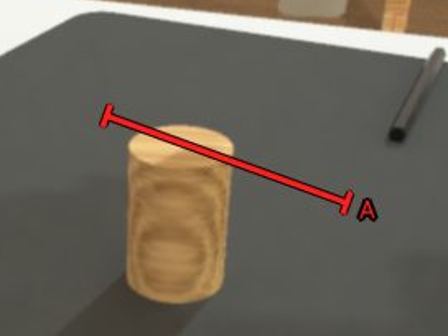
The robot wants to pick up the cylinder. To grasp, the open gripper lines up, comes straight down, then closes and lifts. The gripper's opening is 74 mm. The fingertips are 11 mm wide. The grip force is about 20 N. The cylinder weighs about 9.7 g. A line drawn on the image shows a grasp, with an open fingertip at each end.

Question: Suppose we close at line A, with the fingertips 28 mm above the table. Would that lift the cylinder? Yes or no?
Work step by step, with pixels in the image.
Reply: Open fingertips: [106, 115] and [346, 202]
Way in: clear.
The fingers overlap it by 7 mm from their tips.
They meet a corner or a slope.
That's too steep for friction to hold.
Answer: No
